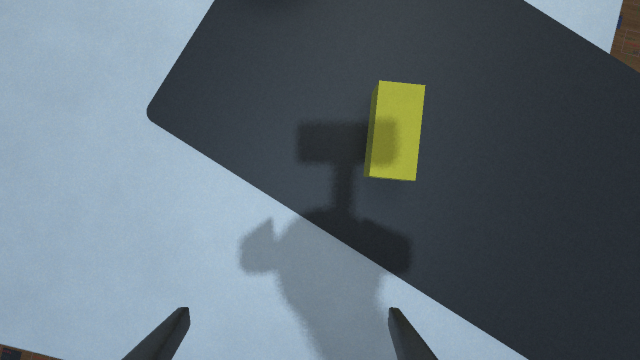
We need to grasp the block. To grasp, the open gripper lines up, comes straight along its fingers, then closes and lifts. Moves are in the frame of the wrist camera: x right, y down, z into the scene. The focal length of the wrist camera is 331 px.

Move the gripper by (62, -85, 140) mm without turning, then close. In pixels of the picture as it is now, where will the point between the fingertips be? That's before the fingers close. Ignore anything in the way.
(391, 122)

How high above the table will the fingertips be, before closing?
12 mm

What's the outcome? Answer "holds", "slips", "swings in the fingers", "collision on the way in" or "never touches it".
holds
